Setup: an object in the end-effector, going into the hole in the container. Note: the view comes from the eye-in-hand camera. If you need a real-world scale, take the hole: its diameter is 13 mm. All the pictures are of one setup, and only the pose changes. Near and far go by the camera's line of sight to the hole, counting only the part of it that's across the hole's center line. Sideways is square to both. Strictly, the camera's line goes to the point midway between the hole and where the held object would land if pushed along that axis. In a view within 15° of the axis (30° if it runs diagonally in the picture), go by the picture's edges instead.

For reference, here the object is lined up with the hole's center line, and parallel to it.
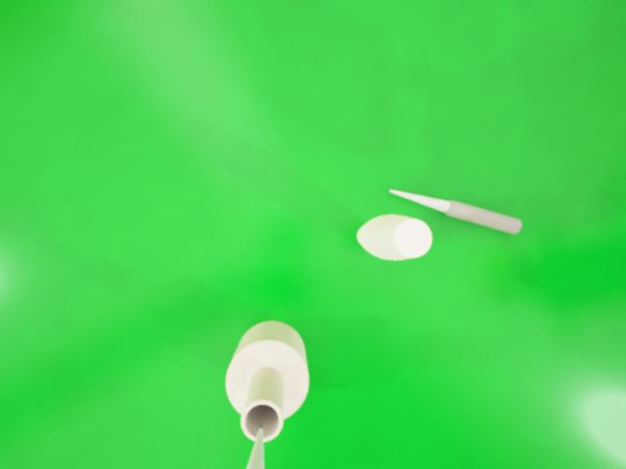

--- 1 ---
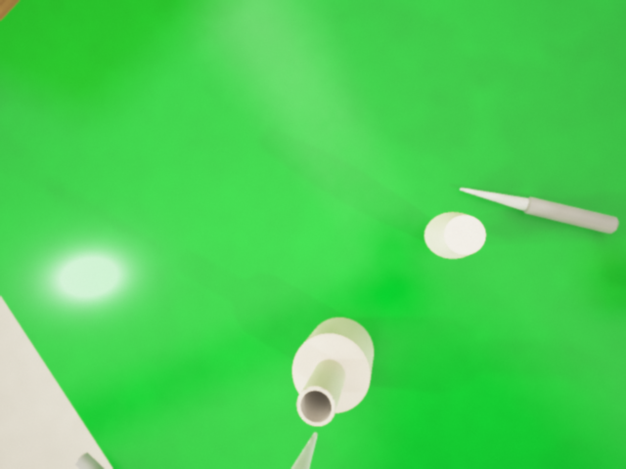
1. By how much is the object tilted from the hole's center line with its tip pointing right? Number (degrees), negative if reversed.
1

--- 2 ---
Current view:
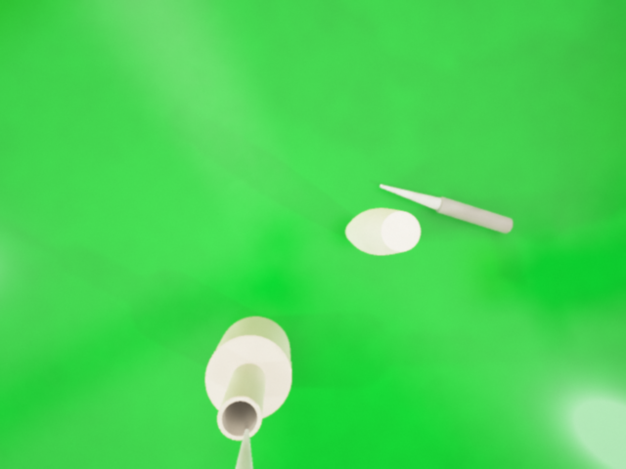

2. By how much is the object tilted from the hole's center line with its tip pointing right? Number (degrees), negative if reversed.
-3
